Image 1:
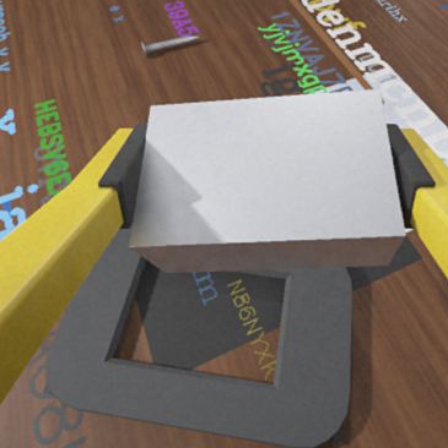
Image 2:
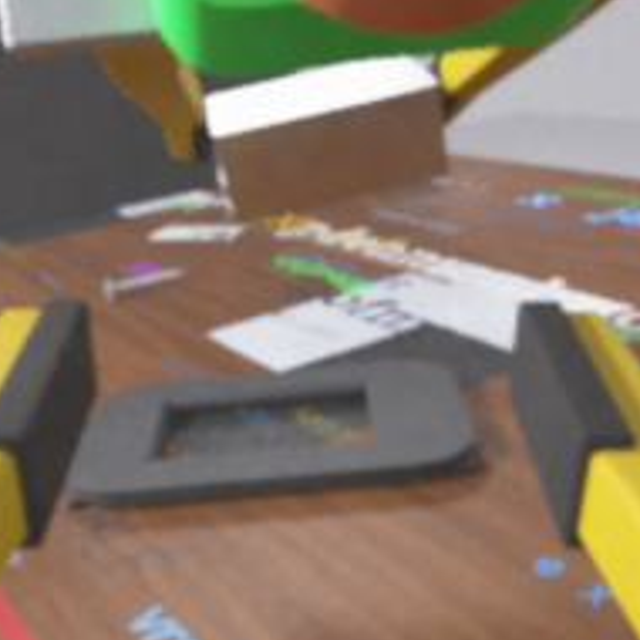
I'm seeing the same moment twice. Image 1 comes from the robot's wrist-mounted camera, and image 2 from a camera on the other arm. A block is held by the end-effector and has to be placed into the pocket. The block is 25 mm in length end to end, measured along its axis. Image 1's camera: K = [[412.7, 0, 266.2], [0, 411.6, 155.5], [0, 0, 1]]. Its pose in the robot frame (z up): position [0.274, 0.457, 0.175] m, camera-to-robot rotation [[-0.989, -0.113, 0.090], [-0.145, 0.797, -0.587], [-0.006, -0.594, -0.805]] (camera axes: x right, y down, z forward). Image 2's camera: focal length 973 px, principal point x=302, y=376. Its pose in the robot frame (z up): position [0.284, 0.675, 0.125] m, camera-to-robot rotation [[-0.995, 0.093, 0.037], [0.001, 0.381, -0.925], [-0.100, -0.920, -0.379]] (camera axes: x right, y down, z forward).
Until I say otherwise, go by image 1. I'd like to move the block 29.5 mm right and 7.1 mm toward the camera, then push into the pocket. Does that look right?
Not yet. That move goes the wrong way. Swing the block's upper end 8° right and 6° away from the camera, pivoting on its lower end. Twist it 8° clockwise, as seen from its upper end. Shift the block 29.5 mm left and 7.1 mm toward the camera. Then slide it straight in.
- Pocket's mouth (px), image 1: x=203, y=314
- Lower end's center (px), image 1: x=273, y=203
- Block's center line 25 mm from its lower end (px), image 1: x=262, y=163
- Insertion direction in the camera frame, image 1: [0.01, 0.59, 0.80]
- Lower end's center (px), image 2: x=329, y=179
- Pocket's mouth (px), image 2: x=266, y=416
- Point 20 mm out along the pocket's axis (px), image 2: x=258, y=353
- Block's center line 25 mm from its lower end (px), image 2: x=314, y=92
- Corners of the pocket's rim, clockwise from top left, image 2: x=171, y=399, x=365, y=381, x=374, y=437, x=154, y=457
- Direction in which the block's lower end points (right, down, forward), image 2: [0.18, 0.84, 0.51]
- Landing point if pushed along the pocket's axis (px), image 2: x=348, y=385
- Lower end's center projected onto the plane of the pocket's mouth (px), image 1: x=271, y=280
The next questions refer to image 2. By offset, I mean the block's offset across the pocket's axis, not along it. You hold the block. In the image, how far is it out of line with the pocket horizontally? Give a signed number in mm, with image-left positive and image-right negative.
-25.5 mm
